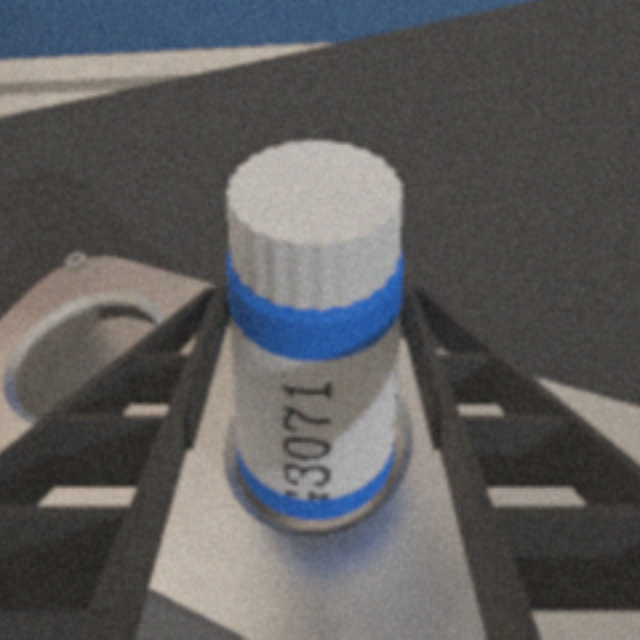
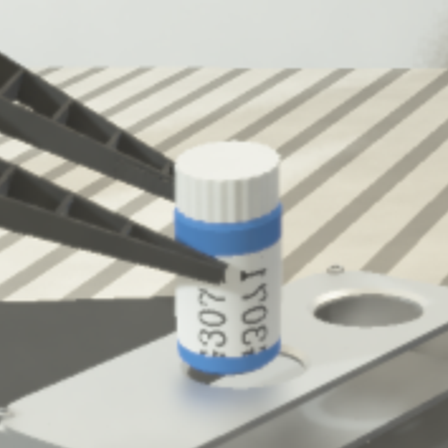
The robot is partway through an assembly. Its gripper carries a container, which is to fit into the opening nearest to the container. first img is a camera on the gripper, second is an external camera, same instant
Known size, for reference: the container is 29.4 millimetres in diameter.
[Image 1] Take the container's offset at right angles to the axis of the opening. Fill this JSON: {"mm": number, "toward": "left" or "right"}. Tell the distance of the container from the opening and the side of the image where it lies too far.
{"mm": 0.9, "toward": "left"}
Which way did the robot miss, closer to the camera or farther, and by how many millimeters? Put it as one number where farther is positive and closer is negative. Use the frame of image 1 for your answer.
-4.7 mm
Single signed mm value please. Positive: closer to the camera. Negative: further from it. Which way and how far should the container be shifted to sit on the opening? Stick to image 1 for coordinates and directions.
-4.7
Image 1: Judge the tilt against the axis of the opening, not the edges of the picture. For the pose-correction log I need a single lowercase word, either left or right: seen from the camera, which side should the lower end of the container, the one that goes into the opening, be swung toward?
right
